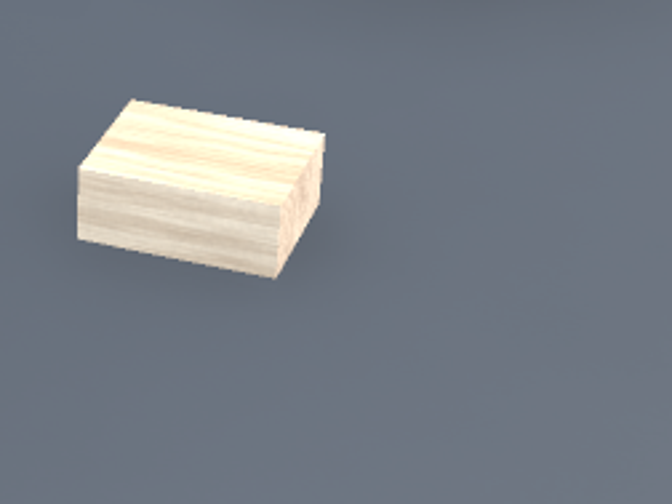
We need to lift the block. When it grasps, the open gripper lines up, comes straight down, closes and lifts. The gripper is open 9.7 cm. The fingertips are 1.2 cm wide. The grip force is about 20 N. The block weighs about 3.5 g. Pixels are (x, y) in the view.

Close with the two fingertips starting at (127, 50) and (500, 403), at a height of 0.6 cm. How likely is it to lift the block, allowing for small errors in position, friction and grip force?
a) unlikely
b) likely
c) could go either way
c
